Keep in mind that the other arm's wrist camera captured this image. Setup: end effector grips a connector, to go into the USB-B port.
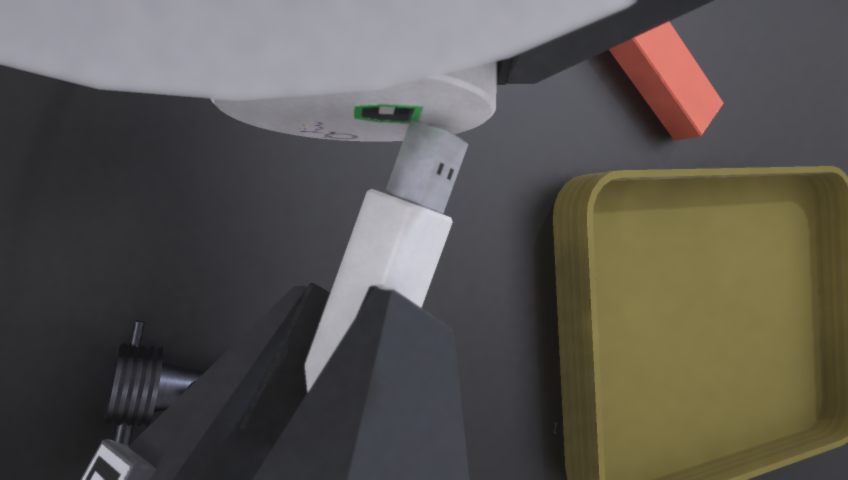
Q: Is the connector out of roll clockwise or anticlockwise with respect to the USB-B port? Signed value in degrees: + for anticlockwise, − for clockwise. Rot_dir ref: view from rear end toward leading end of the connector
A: +36
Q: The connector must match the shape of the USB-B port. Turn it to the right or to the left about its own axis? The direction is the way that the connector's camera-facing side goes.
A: right
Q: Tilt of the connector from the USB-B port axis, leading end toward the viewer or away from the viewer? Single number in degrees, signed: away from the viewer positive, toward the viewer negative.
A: -6
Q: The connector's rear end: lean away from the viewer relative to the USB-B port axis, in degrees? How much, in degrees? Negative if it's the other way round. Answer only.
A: +6
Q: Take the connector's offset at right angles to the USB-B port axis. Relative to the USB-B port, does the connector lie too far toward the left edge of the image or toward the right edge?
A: It lies too far toward the right edge.
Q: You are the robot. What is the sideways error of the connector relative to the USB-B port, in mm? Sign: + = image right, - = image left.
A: +8 mm
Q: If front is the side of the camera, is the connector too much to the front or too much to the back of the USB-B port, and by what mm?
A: Too much to the back, 4 mm.
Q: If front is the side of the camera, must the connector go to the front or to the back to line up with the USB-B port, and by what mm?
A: To the front, 4 mm.
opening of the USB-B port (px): (387, 113)
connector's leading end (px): (438, 130)
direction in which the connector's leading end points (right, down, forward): [0.34, -0.94, -0.04]
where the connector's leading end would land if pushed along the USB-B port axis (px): (438, 121)
